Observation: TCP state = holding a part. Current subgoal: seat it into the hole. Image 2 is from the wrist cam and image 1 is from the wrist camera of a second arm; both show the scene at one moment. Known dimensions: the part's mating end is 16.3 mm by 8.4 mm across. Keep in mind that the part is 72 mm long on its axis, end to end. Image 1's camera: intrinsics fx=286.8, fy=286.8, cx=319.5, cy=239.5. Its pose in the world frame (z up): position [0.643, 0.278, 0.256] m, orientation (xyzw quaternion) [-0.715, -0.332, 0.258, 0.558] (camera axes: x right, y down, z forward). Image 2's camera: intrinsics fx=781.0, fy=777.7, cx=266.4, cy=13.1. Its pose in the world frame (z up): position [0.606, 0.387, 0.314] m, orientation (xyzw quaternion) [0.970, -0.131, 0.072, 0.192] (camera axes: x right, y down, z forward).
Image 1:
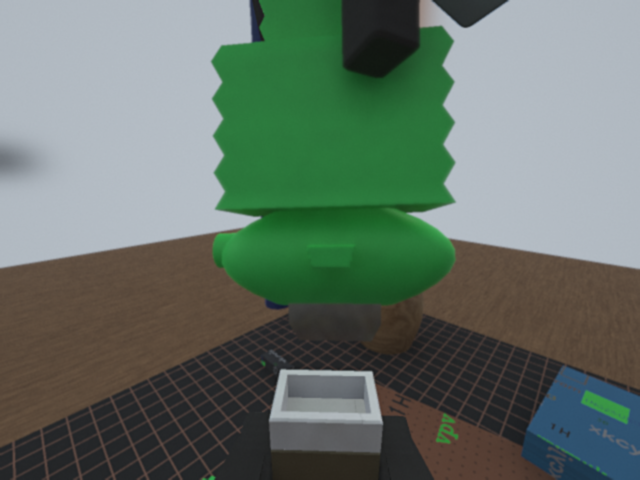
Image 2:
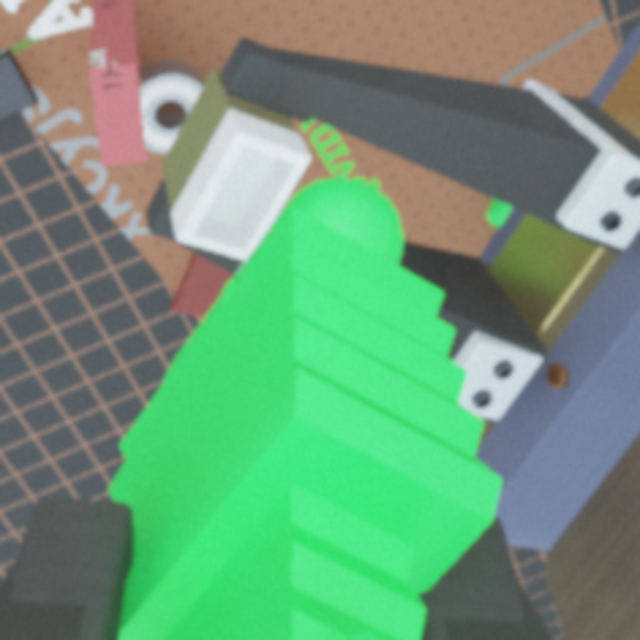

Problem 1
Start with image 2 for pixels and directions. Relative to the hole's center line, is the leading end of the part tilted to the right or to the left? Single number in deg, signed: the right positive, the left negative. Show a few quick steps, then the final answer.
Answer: Leading end at [277, 253]
50 mm back along its center line: [271, 607]
If it were straight, that would be at [420, 633]
The difference has a component of 130.5 px to the left
At about 12.25 px/mm, that's 130.5 / 12.25 = 10.7 mm
Its back end leans asin(10.7 / 50) = 12° that way, so its leading end points to the right
Answer: +12
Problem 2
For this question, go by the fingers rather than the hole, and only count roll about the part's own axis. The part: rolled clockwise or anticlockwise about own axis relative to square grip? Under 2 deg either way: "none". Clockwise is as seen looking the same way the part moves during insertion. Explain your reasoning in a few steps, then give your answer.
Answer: Across its leading end, its midline runs from [257, 241] to [297, 264]
Square in the fingers, that would run from [254, 252] to [301, 253]
So it's rolled about 31° clockwise
Answer: clockwise
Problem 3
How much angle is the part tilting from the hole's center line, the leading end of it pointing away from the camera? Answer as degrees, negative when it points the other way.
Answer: +10
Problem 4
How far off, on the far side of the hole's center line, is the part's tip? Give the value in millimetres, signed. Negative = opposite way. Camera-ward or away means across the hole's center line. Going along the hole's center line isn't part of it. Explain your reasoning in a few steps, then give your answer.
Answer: Image 2: leading end at [277, 253], hole at [244, 200]
Image 1: leading end at [335, 334], hole at [325, 392]
Let g be the gap along the axis, d the offset away from image 2's camera, and s the offset to the right in image 2
s ≈ 1.9 mm
In image 2 it looks 8.6 mm out along the axis: 0.61 g + 0.8 d - 0.01 s = 8.6
In image 1 it looks 9.9 mm out along the axis: 0.71 g - 0.5 d - 0.5 s = 9.9
Solving: g = 14.9 mm, d = -0.6 mm
Answer: -0.6
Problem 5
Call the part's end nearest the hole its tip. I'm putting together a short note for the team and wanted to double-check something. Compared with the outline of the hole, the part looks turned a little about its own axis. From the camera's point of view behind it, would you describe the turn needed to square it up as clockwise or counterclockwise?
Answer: Counterclockwise
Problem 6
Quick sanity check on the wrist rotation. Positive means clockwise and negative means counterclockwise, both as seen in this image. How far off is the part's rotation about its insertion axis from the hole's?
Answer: 4°
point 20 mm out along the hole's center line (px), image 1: [326, 307]
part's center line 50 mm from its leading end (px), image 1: [330, 70]
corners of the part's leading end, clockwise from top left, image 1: [304, 328], [368, 329], [371, 341], [299, 340]
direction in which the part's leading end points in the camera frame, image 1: [0.02, 1.00, 0.02]
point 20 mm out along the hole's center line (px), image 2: [274, 285]
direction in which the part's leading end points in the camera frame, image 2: [0.02, -0.28, 0.96]
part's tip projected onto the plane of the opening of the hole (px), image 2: [255, 193]
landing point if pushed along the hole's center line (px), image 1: [334, 396]
